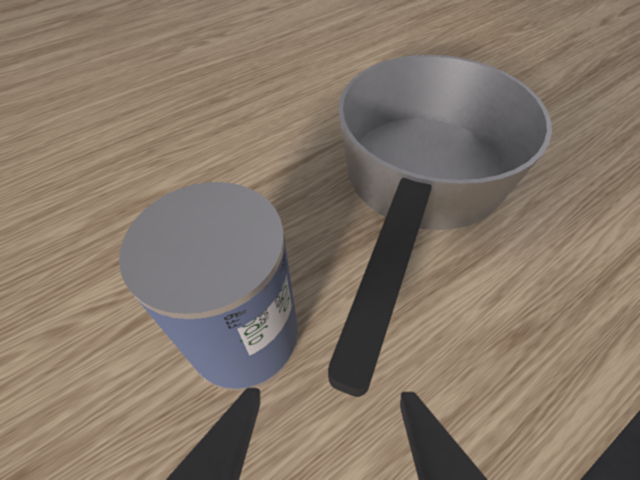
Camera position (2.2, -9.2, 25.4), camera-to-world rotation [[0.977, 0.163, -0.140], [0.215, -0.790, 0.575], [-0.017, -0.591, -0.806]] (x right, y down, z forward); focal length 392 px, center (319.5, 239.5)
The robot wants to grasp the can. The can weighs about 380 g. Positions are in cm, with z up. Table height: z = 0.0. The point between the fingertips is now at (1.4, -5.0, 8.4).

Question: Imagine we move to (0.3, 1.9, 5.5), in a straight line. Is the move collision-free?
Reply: No

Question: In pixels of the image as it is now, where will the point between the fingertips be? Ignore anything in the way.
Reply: (334, 285)

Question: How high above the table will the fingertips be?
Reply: 5.5 cm

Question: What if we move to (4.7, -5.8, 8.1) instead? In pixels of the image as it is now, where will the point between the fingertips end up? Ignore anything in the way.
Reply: (407, 438)

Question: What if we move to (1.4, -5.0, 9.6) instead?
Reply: (330, 390)
